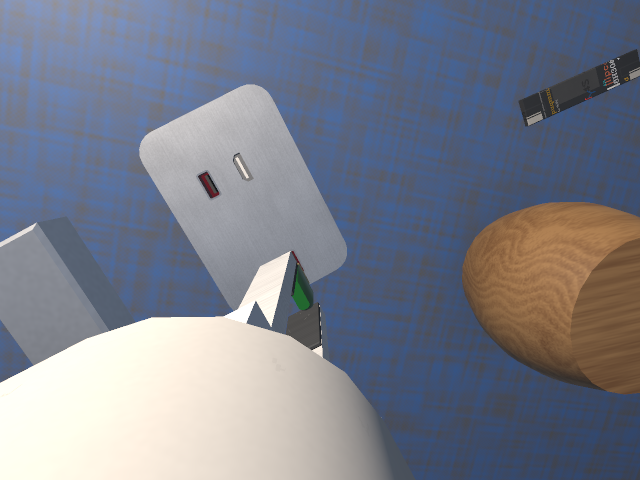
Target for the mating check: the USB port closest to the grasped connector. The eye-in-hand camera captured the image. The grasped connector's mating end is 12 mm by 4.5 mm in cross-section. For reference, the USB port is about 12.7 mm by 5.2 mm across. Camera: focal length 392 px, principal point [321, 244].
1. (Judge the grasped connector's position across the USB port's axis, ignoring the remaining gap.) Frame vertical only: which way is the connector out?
Toward the bottom

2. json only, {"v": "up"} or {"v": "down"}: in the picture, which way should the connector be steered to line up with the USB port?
{"v": "up"}

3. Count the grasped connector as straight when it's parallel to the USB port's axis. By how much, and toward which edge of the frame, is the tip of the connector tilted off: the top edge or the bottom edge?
2° toward the top edge

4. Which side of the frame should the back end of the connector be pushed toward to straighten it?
Right

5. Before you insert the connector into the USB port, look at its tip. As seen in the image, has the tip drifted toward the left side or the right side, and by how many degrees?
The right side, 8 degrees

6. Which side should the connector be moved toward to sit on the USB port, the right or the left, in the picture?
left
